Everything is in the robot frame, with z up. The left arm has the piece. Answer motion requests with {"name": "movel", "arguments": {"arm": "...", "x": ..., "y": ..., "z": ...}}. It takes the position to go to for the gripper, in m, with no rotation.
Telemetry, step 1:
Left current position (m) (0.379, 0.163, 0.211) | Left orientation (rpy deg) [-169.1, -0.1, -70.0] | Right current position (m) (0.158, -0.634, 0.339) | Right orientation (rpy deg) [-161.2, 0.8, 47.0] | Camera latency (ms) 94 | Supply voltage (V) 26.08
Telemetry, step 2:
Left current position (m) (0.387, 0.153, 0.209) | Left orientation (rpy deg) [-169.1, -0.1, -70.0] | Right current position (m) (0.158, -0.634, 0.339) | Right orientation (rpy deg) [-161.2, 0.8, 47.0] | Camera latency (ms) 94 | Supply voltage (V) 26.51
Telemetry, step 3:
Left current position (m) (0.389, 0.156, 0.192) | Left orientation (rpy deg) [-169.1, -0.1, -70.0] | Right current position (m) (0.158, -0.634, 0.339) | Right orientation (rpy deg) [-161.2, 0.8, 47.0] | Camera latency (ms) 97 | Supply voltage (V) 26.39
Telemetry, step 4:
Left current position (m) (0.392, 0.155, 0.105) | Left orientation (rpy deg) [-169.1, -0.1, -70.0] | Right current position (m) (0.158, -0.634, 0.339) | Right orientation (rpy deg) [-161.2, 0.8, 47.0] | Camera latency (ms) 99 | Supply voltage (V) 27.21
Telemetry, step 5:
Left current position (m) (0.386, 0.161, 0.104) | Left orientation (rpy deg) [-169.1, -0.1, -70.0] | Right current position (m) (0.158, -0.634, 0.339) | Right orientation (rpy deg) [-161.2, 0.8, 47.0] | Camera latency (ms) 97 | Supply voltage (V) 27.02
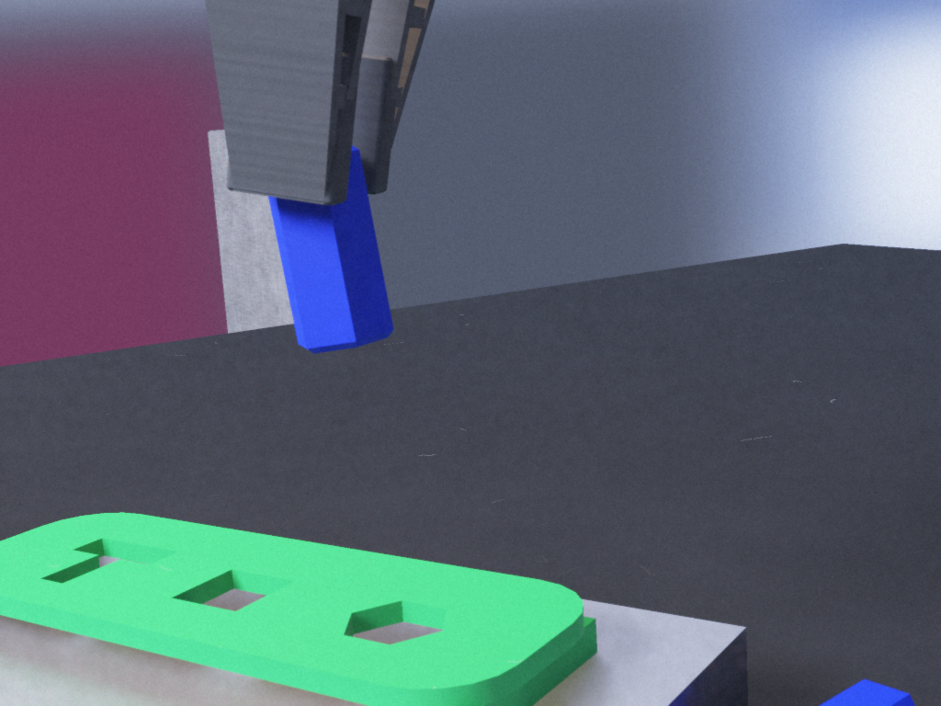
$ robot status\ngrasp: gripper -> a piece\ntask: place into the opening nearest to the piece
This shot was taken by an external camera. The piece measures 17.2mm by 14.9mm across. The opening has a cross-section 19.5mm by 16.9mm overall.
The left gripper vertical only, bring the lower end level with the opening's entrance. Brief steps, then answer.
Now at (0.386, 0.161, 0.104)
Move by (0.000, 0.000, -0.049)
x: 0.386 + 0.000 = 0.386
y: 0.161 + 0.000 = 0.161
z: 0.104 - 0.049 = 0.055
So: {"name": "movel", "arguments": {"arm": "left", "x": 0.386, "y": 0.161, "z": 0.055}}
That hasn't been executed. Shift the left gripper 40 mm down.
{"name": "movel", "arguments": {"arm": "left", "x": 0.386, "y": 0.161, "z": 0.064}}
